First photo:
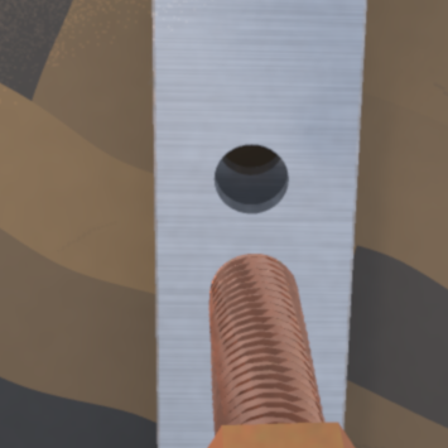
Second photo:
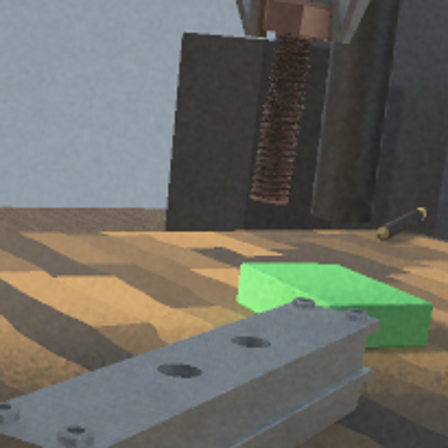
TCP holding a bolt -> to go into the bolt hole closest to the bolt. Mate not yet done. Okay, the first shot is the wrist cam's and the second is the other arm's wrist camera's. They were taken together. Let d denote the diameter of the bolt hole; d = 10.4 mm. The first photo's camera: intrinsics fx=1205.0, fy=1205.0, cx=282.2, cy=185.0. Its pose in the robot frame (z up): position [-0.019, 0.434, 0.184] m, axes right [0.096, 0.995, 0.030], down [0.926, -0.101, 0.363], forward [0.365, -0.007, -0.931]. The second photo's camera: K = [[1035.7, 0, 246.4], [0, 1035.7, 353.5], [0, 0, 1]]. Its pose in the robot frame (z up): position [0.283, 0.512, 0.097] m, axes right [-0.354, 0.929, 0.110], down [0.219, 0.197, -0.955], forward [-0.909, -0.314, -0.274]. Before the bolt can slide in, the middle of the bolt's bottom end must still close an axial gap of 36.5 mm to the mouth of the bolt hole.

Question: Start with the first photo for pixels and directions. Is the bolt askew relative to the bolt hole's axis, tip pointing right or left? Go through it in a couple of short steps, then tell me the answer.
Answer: Tip at [253, 292]
20 mm back along its center line: [264, 384]
If it were straight, that would be at [254, 386]
The difference has a component of 9.5 px right
At about 10.57 px/mm, that's 9.5 / 10.57 = 0.9 mm
Its back end leans asin(0.9 / 20) = 3° that way, so its tip points left
Final answer: Left
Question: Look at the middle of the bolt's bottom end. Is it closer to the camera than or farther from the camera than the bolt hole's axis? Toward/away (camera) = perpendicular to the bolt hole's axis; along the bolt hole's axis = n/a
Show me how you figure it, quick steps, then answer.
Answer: The first photo: tip at [253, 292], bolt hole at [251, 179]
The second photo: tip at [268, 200], bolt hole at [251, 342]
Let g be the gap along the axis, d the offset away from the first photo's camera, and s the offset to the right in the first photo
s ≈ 0.0 mm
In the first photo it looks 12.4 mm out along the axis: 0.36 g + 0.93 d = 12.4
In the second photo it looks 35.4 mm out along the axis: 0.97 g - 0.24 d - 0.11 s = 35.4
Solving: g = 36.3 mm, d = -0.7 mm
Final answer: Closer
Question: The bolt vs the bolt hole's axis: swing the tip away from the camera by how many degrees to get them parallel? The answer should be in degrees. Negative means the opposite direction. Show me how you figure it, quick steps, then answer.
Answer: Tip at [253, 292]
20 mm back along its center line: [264, 384]
If it were straight, that would be at [254, 386]
The difference has a component of 2.2 px closer to the camera
At about 9.21 px/mm, that's 2.2 / 9.21 = 0.2 mm
Its back end leans asin(0.2 / 20) = 1° that way, so its tip points farther from the camera
Final answer: -1
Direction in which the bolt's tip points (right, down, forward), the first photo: [-0.08, -0.35, 0.93]
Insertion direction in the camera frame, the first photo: [-0.03, -0.36, 0.93]
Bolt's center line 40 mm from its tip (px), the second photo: [296, 33]
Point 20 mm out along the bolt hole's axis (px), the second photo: [260, 265]
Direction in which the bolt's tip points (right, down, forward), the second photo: [-0.16, 0.95, 0.28]
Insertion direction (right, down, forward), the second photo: [-0.11, 0.96, 0.27]
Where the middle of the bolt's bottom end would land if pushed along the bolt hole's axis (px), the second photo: [252, 341]
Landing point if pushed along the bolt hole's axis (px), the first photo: [251, 174]
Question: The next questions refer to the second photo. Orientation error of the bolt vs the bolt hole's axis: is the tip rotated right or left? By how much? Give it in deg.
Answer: Left, 3°
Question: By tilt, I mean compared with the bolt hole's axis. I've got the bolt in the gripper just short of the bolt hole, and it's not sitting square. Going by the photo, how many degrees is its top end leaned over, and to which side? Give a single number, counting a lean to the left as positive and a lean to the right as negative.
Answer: -3°
